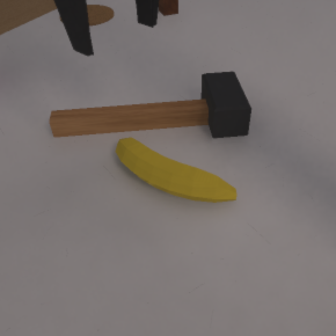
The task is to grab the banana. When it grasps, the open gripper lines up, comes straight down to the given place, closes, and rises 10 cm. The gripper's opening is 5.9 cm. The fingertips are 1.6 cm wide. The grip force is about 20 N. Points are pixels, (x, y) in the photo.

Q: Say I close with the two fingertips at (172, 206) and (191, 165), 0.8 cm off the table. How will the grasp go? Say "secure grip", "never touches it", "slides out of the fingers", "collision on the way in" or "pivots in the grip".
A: secure grip
